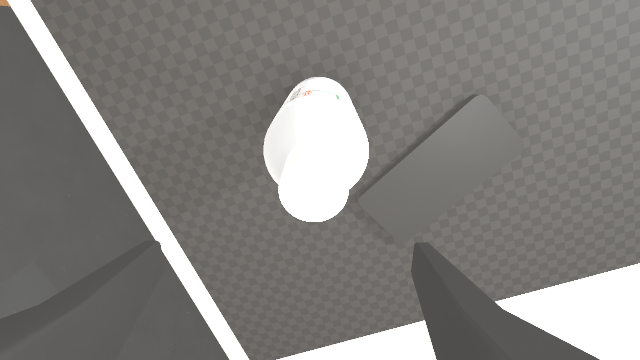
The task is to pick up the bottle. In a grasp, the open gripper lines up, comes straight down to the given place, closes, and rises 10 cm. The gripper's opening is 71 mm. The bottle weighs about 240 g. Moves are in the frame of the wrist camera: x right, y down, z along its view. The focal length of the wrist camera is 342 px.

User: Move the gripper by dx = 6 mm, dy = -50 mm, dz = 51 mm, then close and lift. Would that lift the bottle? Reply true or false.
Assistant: false
